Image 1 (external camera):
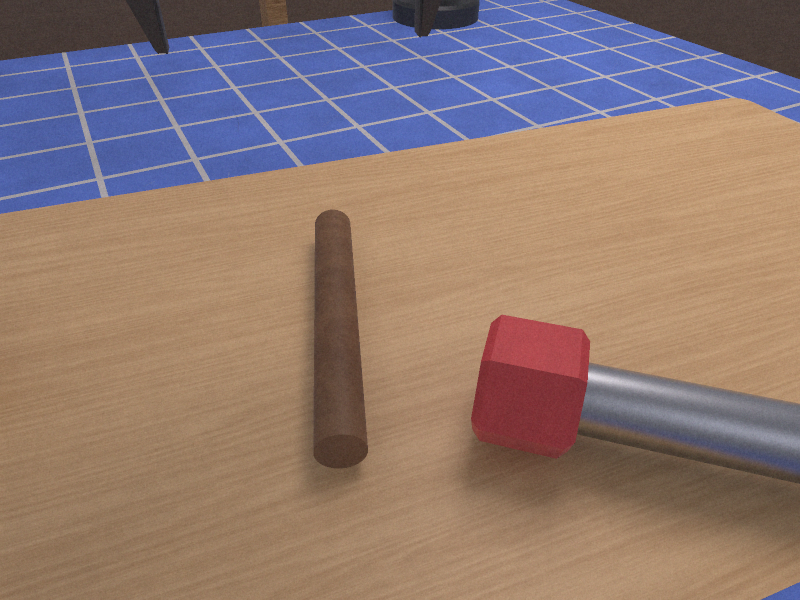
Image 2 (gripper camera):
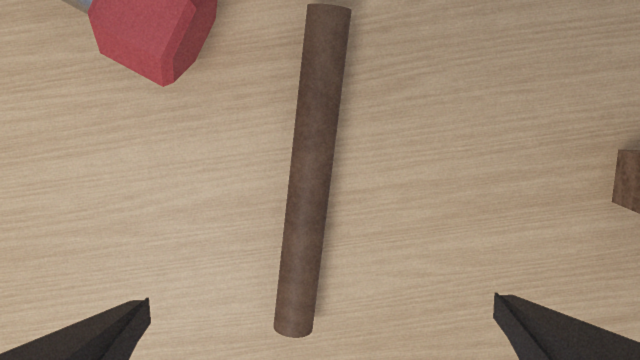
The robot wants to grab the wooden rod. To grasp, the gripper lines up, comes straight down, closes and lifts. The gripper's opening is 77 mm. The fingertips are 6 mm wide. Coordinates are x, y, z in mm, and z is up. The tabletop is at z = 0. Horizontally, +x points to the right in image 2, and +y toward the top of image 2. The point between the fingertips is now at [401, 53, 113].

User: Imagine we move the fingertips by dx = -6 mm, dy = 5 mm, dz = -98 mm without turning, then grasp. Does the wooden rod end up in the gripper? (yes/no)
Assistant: no

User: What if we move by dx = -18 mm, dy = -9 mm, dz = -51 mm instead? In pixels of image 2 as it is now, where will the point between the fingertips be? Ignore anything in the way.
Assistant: [265, 265]

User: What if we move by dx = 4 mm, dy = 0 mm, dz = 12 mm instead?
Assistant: [342, 334]

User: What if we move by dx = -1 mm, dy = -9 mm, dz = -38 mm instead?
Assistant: [317, 279]

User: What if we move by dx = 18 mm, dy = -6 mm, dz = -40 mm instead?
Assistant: [381, 269]

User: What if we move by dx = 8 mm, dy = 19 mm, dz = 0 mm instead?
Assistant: [359, 225]

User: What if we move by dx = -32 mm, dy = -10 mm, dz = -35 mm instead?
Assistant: [212, 288]

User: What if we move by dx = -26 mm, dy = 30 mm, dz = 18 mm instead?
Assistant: [175, 194]
